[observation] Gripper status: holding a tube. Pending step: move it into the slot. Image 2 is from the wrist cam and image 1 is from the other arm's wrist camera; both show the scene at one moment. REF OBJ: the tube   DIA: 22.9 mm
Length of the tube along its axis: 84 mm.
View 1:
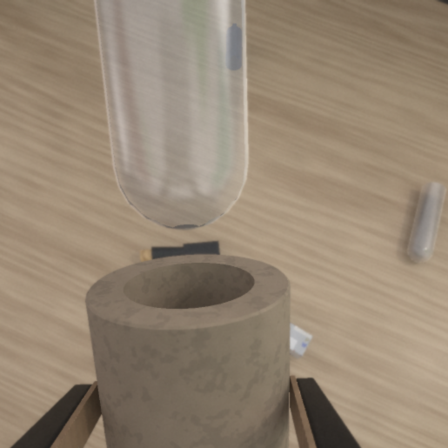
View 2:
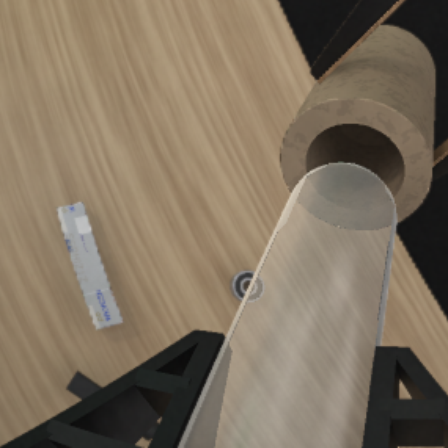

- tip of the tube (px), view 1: (186,227)
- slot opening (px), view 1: (189,282)
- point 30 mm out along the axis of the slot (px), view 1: (178,114)
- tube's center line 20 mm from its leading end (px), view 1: (178,109)
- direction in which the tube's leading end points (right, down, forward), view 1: [0.03, 0.95, 0.30]
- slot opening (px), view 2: (354,168)
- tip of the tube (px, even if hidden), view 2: (349,189)
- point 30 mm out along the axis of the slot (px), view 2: (334,238)
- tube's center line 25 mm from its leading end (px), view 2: (330,254)
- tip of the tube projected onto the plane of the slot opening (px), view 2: (356,167)
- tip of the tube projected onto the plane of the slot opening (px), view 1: (189,283)

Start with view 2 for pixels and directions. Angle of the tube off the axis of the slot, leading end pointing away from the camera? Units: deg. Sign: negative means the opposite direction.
0

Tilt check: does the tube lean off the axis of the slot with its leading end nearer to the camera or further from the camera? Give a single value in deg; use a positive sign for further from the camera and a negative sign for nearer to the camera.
0
